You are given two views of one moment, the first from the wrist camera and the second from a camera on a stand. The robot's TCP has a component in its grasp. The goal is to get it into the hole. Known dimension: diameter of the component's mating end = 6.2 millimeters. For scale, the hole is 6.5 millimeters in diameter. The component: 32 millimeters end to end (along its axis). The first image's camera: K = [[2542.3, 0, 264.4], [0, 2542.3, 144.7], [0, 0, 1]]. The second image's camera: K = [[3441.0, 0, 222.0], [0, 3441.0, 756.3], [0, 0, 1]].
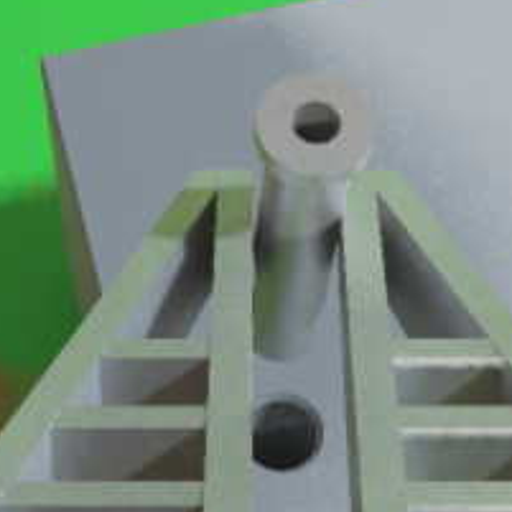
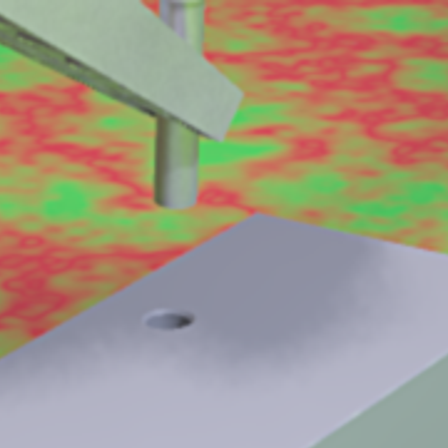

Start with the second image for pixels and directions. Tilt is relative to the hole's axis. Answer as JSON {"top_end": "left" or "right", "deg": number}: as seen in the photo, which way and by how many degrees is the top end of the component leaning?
{"top_end": "right", "deg": 3}
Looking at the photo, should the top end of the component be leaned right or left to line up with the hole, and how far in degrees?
Left, 3°
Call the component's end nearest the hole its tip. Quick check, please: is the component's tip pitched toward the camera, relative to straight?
No
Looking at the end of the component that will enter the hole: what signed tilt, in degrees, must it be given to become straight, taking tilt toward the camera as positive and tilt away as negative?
3°
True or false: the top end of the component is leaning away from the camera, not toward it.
False
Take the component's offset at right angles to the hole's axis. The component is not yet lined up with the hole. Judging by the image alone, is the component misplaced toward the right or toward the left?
Toward the right
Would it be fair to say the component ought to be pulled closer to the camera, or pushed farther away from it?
pulled
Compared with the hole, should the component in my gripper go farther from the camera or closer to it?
It should go closer to the camera.
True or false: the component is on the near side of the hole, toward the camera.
False
